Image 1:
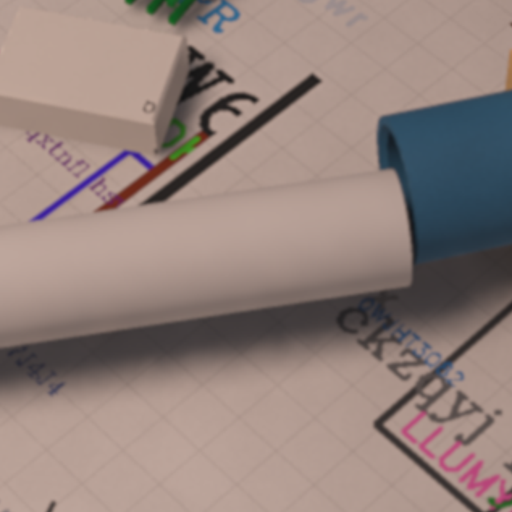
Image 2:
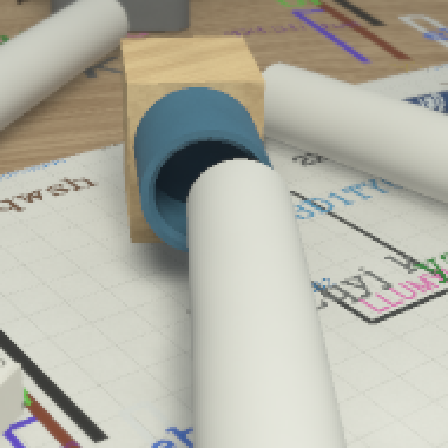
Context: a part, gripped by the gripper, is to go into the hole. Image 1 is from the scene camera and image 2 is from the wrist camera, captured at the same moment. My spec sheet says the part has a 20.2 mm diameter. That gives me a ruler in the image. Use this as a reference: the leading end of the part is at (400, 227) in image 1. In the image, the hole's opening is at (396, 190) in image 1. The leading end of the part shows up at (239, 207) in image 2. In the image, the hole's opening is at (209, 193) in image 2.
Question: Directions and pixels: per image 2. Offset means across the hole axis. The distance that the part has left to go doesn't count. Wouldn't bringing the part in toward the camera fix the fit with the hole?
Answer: Yes
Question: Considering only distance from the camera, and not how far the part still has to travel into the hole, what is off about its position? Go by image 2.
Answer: It is too far from the camera
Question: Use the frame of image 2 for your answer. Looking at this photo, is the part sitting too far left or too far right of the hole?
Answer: It's sitting too far right.
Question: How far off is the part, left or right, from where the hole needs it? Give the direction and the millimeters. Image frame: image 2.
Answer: 4.8 mm right
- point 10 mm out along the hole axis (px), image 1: (340, 202)
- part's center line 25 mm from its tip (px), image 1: (255, 248)
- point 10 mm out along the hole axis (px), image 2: (215, 217)
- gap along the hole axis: 0.09 cm
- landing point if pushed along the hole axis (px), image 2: (238, 205)
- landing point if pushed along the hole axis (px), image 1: (405, 226)
